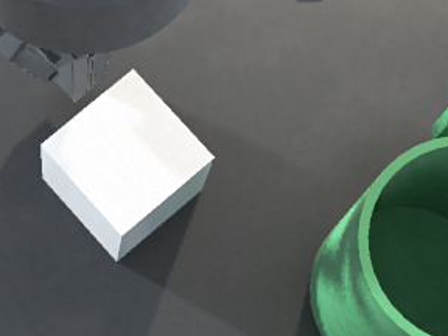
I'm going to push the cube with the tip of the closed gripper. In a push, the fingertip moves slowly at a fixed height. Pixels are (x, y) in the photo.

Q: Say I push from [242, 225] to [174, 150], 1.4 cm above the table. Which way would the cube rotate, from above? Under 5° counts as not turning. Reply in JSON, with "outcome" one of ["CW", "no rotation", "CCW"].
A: {"outcome": "CCW"}
